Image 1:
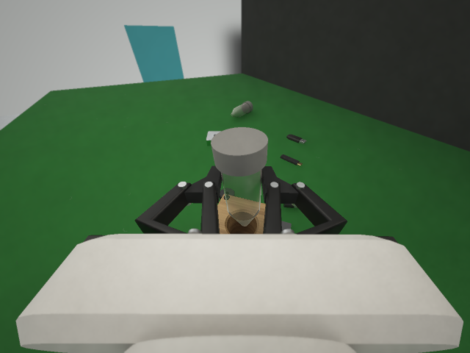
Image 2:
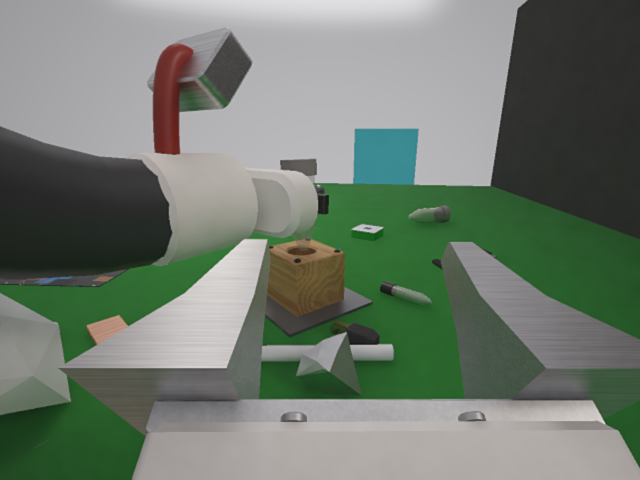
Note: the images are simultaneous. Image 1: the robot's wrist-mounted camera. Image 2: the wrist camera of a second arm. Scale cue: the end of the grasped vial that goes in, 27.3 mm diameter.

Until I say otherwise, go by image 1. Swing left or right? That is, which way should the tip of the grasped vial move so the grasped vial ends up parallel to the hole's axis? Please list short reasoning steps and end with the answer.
Tip at (244,223)
50 mm back along its center line: (242,183)
If it were straight, that would be at (245,183)
The difference has a component of 3.7 px left
At about 1.4 px/mm, that's 3.7 / 1.4 = 2.6 mm
Its rear end leans asin(2.6 / 50) = 3° that way, so its tip points right
Answer: left

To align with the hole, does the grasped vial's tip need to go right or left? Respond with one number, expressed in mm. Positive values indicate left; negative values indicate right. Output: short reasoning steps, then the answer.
Tip at (244,223), hole at (241,223)
Gap along the axis ≈ 0.3 mm
Pushed straight in, it lands at (244,223)
Its miss has a component of 2.8 px right
Scale that way ≈ 1.09 px/mm
Offset = 2.8 / 1.09 = 2.6 mm
Answer: 2.6
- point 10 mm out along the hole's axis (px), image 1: (241,216)
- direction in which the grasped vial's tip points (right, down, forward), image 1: [0.05, 0.76, 0.65]
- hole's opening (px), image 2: (301,250)
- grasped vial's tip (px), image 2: (303,250)
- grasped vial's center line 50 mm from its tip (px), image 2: (300,198)
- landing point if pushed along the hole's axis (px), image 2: (303,250)
